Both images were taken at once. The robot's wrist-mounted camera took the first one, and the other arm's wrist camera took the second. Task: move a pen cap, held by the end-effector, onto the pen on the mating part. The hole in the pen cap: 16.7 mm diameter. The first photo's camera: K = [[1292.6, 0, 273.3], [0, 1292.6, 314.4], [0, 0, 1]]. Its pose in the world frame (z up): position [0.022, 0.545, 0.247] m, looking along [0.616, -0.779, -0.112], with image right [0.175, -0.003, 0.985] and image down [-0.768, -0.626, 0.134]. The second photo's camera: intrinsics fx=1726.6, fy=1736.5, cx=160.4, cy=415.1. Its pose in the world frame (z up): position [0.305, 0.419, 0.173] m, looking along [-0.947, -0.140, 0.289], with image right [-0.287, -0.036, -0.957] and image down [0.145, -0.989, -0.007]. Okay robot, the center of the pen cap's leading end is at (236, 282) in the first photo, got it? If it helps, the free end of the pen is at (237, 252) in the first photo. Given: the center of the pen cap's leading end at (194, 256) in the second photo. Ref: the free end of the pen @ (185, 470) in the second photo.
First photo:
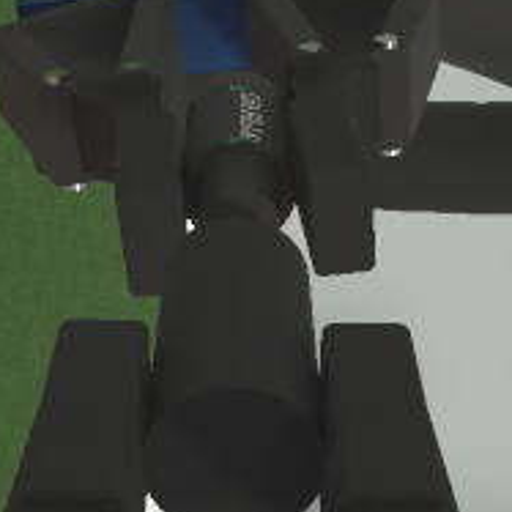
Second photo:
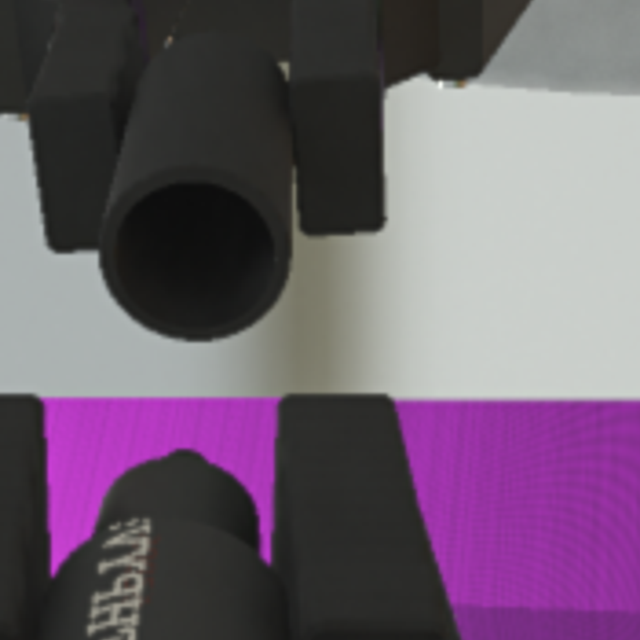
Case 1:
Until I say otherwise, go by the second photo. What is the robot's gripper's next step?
Shift the pen cap 1.6 mm right and 8.7 mm to the far side. Then push it straight on.
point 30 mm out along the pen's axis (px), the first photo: (236, 349)
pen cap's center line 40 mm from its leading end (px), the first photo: (233, 452)
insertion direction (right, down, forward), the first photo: [-0.02, -0.49, 0.87]
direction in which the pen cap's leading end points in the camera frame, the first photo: [-0.02, -0.49, 0.87]
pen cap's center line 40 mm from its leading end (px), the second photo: (212, 117)
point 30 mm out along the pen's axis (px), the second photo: (202, 320)
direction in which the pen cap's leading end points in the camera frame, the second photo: [-0.07, 0.50, -0.86]
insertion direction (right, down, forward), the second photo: [-0.07, 0.50, -0.86]
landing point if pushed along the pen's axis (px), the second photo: (177, 386)
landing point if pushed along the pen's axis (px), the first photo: (237, 200)
